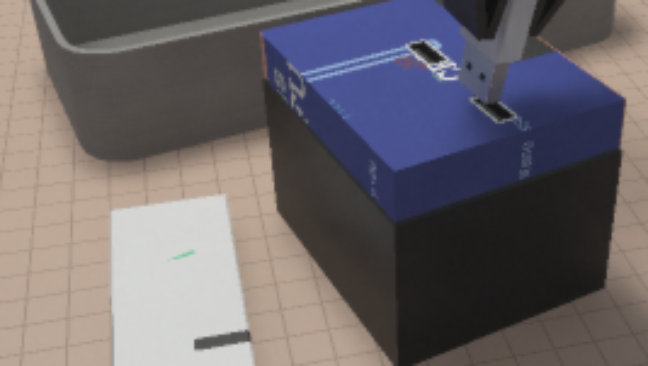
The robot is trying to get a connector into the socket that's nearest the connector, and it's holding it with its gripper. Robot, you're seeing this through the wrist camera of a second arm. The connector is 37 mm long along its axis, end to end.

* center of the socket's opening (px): (493, 108)
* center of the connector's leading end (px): (477, 90)
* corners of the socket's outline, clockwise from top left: (471, 99), (488, 94), (515, 116), (498, 121)
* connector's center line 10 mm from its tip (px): (487, 54)
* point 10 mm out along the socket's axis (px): (494, 71)
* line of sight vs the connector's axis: 62°
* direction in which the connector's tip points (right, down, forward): [-0.20, 0.80, 0.57]
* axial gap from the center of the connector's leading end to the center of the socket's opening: 4 mm
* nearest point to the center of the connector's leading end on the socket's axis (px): (494, 93)
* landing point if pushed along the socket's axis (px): (477, 105)
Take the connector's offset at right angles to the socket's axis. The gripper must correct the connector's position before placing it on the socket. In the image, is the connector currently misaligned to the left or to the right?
To the left
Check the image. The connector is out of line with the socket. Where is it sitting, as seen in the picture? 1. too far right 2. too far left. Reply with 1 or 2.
2
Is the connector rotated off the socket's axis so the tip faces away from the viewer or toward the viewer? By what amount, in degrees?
toward, 1°
